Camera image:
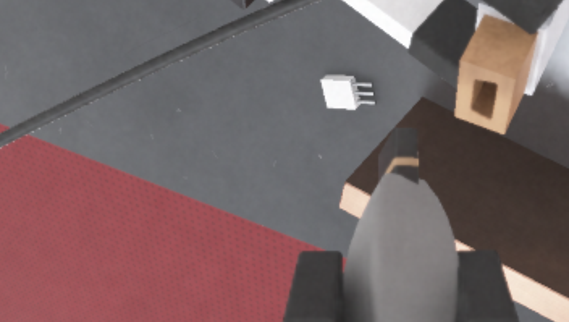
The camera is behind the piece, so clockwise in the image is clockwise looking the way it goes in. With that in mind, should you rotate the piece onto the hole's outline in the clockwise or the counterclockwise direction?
Rotate it in the counterclockwise direction.

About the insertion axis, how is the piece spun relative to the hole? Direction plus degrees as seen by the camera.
CW 20°

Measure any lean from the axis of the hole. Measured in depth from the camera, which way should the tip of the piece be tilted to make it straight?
Toward the camera

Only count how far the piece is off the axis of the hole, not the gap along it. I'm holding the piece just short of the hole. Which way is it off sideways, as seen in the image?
Left.

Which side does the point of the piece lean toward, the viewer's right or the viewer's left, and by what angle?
The viewer's left, 23°

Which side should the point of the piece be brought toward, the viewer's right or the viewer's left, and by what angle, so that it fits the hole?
The viewer's right, 23°
